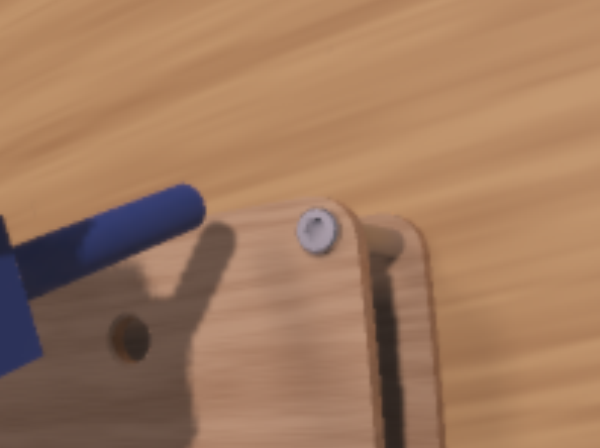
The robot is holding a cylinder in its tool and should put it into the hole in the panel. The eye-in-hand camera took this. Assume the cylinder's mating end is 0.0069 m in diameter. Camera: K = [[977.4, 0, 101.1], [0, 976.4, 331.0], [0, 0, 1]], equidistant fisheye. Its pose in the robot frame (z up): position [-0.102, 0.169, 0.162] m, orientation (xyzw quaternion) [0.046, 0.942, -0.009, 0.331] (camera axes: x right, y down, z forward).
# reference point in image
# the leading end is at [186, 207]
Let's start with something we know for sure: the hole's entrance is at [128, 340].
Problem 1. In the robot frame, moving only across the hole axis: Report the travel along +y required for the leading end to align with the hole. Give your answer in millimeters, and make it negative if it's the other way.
17
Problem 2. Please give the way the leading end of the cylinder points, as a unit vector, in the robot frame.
[-0.12, -0.31, -0.94]
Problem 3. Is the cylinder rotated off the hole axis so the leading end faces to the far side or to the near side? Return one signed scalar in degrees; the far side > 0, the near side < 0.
-4.2
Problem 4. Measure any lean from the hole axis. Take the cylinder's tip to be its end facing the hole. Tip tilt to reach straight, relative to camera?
4.2° away from the camera.
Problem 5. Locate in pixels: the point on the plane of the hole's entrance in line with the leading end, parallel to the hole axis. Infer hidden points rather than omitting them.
[237, 215]
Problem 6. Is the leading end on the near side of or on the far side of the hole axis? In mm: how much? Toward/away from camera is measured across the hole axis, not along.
near side, 20 mm
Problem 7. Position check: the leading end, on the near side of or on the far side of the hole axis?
near side
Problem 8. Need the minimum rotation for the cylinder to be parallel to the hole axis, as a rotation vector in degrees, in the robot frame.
[18, -7, 0]
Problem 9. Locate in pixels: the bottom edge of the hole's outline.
[127, 363]
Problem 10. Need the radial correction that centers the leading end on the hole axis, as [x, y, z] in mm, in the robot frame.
[23.1, 17.4, 0.0]
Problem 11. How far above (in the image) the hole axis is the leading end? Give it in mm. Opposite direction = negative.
21
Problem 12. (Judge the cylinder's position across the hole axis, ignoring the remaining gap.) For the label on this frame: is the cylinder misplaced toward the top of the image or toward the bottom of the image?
Top
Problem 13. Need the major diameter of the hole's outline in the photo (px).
47 px
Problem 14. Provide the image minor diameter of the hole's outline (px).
37 px
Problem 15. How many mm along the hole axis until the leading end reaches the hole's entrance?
14 mm
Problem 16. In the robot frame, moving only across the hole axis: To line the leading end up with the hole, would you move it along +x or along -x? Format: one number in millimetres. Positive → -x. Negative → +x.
-23
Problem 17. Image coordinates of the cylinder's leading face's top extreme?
[182, 183]
